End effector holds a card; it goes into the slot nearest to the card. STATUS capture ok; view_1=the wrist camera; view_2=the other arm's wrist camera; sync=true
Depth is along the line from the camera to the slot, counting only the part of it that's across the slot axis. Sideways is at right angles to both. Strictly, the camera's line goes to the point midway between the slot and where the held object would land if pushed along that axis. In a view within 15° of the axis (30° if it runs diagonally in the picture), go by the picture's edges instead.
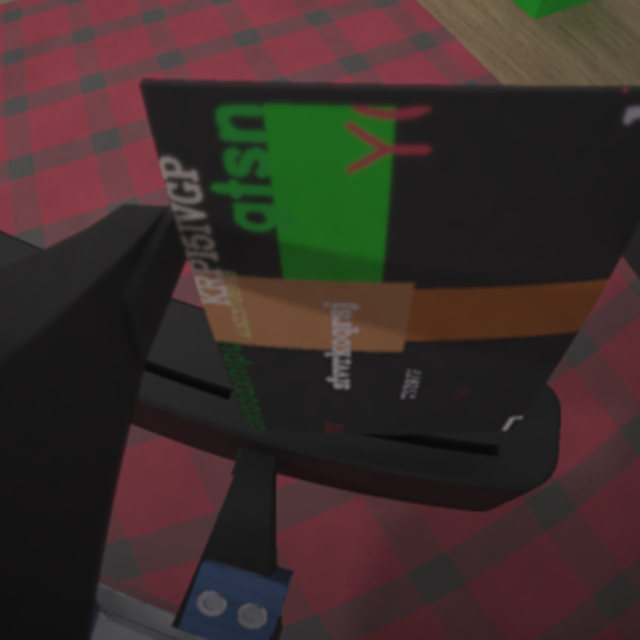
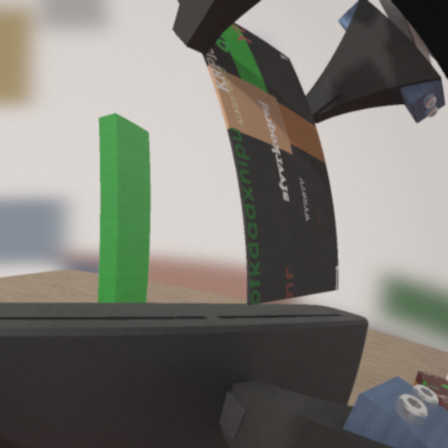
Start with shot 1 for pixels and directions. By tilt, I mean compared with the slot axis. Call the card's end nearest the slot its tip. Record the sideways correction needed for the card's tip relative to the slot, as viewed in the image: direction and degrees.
Left, 5°
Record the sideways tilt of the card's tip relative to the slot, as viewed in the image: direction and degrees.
Right, 5°
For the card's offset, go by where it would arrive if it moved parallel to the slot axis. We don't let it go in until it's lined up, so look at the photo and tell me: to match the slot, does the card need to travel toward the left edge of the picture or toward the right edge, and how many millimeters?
Toward the left edge, 2.1 mm
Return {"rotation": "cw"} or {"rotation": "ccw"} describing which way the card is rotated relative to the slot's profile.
{"rotation": "ccw"}
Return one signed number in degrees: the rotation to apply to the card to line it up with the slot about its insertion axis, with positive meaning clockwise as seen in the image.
11
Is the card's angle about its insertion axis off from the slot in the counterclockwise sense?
Yes.
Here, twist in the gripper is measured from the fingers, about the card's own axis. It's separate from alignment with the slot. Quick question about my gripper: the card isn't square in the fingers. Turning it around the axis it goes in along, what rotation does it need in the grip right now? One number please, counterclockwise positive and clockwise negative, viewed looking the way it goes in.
3°
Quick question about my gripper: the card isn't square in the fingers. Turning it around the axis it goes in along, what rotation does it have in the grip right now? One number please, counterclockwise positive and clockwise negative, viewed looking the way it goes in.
-3°
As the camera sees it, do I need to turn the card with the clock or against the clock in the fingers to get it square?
against
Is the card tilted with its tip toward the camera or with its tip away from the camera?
It's tilted 3° with its tip toward the camera.
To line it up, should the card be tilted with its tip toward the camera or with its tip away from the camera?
Tilt it 3° with its tip away from the camera.
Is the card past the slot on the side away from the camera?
No
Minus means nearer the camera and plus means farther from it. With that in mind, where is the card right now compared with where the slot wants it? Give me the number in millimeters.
-1.3 mm
